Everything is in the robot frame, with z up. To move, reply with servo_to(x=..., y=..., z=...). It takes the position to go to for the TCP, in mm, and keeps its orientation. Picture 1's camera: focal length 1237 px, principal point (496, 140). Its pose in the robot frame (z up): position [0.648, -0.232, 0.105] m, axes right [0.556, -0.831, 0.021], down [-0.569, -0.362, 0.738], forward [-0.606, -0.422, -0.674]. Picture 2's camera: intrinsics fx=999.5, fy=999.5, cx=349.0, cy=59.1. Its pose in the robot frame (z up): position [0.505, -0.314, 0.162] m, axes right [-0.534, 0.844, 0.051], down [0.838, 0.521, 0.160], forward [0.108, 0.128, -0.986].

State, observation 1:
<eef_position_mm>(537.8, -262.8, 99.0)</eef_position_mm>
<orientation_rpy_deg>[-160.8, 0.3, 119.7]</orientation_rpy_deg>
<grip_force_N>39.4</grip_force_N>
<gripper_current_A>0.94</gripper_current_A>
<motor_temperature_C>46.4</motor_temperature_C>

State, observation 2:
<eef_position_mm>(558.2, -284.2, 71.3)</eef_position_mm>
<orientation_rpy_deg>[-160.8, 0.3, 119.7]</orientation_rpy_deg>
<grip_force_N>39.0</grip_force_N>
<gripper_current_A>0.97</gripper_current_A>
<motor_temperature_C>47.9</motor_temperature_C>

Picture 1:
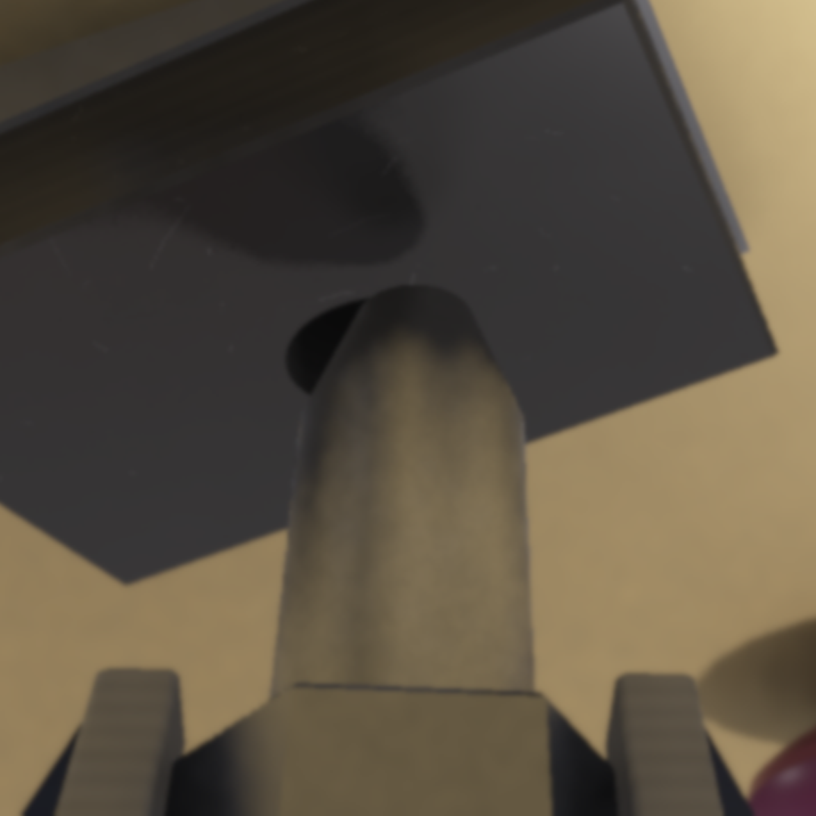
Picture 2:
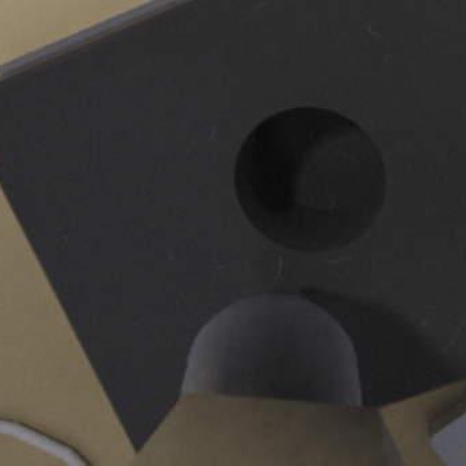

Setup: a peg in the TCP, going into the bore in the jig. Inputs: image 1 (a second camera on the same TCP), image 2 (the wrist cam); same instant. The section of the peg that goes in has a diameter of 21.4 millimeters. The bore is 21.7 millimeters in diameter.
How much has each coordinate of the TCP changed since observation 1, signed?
(20.4, -21.4, -27.7)
